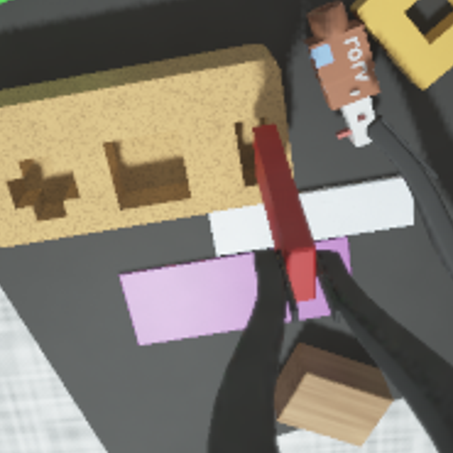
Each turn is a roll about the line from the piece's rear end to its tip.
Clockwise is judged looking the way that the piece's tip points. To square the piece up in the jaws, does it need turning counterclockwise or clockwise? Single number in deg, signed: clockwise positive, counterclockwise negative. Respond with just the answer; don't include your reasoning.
+7
